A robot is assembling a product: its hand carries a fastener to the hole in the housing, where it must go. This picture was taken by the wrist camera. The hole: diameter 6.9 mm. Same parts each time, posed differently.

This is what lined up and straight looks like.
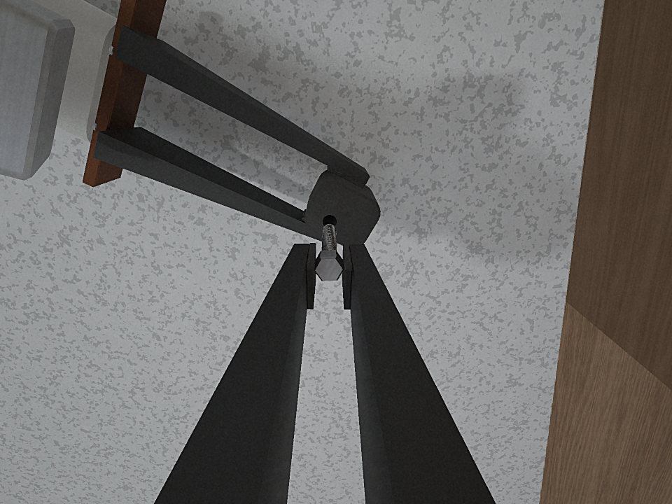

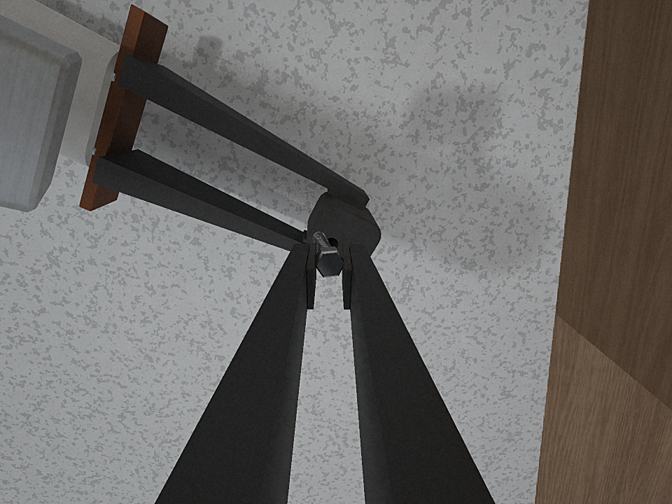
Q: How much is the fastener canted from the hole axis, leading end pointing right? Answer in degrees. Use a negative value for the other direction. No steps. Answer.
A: -5.6
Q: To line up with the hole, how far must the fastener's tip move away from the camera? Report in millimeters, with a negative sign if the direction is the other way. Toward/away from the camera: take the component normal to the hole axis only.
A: 7.0
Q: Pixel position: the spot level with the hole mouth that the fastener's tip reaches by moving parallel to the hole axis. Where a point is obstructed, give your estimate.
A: (319, 231)
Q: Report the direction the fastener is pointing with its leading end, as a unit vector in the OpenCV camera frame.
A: [-0.15, -0.27, 0.95]

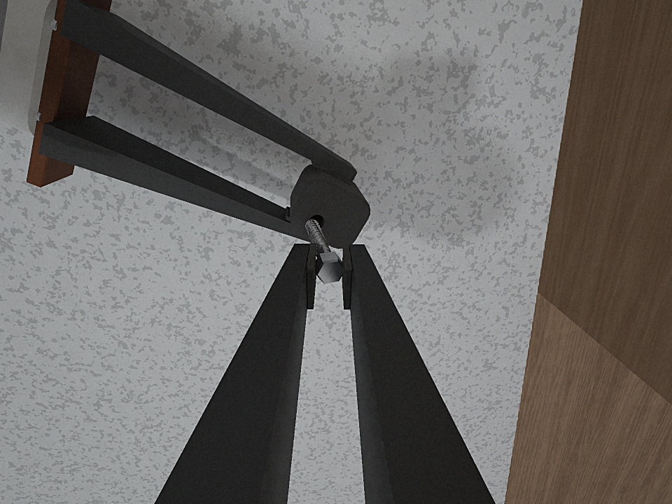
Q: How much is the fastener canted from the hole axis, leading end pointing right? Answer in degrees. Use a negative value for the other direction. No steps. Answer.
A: -6.2
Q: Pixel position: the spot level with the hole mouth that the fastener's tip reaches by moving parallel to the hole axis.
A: (311, 222)
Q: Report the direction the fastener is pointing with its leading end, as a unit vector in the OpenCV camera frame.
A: [-0.23, -0.48, 0.85]

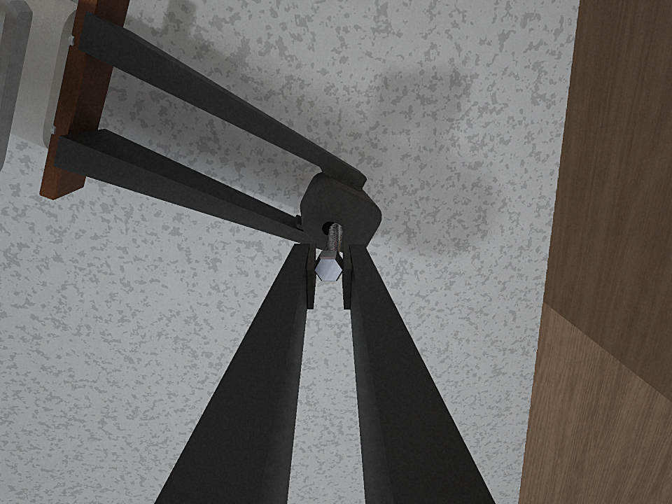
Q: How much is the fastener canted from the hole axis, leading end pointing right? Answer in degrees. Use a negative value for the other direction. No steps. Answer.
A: 11.2
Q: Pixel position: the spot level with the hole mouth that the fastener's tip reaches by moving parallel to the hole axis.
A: (335, 227)
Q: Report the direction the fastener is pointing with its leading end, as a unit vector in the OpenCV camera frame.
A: [0.07, -0.41, 0.91]
